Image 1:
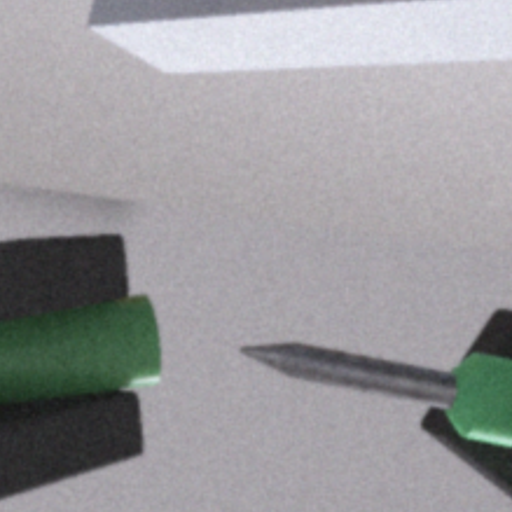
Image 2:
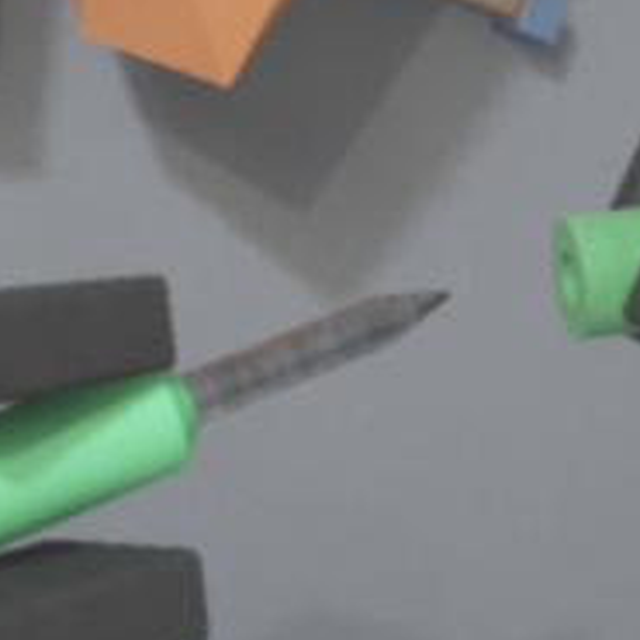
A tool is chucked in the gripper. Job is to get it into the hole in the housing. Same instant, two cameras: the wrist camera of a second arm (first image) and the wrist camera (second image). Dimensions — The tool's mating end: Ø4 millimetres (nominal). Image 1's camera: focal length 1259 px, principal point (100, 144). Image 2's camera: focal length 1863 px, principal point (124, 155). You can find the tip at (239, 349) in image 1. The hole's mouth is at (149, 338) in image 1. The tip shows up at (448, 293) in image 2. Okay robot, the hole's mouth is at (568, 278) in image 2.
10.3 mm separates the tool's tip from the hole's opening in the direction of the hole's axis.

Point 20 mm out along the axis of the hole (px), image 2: (323, 308)
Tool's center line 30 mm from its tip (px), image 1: (506, 401)

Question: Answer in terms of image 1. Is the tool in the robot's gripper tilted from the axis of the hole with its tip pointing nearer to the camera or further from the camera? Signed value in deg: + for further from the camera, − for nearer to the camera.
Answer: 11

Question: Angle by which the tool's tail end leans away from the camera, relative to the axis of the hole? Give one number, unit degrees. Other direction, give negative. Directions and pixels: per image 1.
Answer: -11

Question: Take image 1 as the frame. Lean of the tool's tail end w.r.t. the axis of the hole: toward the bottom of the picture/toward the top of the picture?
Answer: Down

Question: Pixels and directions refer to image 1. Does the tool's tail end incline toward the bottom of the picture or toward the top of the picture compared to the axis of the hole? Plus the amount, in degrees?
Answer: Down, 18 degrees
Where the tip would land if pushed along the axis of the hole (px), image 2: (576, 277)

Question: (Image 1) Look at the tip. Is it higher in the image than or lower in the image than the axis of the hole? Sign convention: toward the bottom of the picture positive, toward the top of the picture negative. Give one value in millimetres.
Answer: 2.4

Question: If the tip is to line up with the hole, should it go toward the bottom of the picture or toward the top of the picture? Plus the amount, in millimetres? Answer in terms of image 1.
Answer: Up, 2.4 mm
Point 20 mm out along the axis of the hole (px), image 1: (320, 318)
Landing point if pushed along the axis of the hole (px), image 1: (151, 360)
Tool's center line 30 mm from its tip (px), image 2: (109, 432)
